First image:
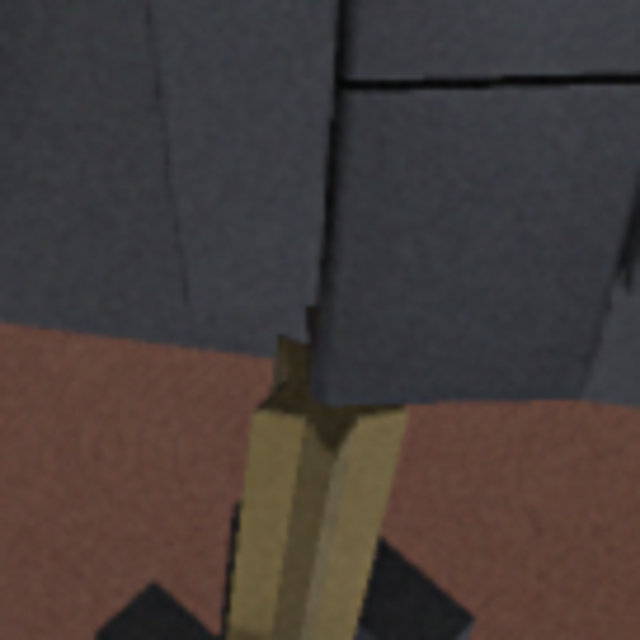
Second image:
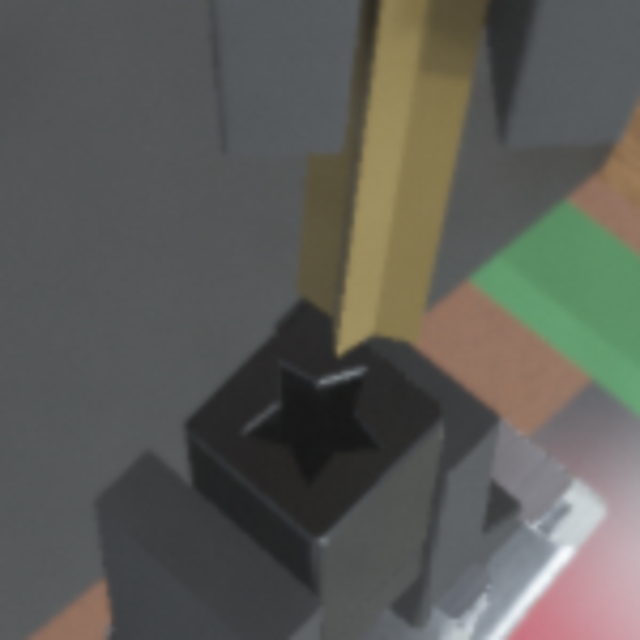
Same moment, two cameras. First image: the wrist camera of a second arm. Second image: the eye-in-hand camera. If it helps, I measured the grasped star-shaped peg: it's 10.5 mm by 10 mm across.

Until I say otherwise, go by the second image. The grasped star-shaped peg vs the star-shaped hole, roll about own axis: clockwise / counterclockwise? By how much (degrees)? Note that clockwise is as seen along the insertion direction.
Clockwise, 19 degrees
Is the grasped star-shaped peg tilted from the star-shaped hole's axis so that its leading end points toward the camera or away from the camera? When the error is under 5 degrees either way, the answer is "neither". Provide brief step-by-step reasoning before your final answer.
If it were straight, the grasped star-shaped peg would be seen about 26° from end-on
It's seen about 28° from end-on
Its back end leans 28 - 26 = 2° away from the camera, so its leading end points toward the camera
Answer: neither
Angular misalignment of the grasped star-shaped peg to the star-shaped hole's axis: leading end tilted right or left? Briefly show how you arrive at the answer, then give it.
Leading end at (364, 302)
30 mm back along its center line: (395, 96)
If it were straight, that would be at (378, 107)
The difference has a component of 16.6 px right
At about 15.11 px/mm, that's 16.6 / 15.11 = 1.1 mm
Its back end leans asin(1.1 / 30) = 2° that way, so its leading end points left
Answer: Left
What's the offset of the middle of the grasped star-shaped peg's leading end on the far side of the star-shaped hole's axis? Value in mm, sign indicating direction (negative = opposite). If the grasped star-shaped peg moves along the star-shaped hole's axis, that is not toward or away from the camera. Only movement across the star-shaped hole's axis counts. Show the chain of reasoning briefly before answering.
The second image: leading end at (364, 302), star-shaped hole at (314, 418)
The first image: leading end at (329, 388), star-shaped hole at (440, 292)
Let g be the gap along the axis, d the offset away from the second image's camera, and s the offset to the right in the second image
s ≈ 3.7 mm
In the second image it looks 9.5 mm out along the axis: 0.38 g + 0.92 d - 0.03 s = 9.5
In the first image it looks 7.4 mm out along the axis: 0.53 g - 0.39 d + 0.75 s = 7.4
Solving: g = 12.6 mm, d = 5.2 mm
Answer: 5.2
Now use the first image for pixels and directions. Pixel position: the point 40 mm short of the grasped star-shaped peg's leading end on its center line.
(287, 628)
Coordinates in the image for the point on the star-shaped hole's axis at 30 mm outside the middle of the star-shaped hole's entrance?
(405, 507)
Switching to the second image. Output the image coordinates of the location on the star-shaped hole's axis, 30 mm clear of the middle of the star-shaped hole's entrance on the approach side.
(318, 258)
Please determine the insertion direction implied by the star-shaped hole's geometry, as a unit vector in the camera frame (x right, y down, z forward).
[0.12, 0.43, 0.89]
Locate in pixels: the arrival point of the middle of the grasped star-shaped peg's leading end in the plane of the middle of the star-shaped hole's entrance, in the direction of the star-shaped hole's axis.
(360, 365)
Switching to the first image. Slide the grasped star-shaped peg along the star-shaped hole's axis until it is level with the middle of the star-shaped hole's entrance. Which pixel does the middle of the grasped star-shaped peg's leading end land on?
(338, 288)
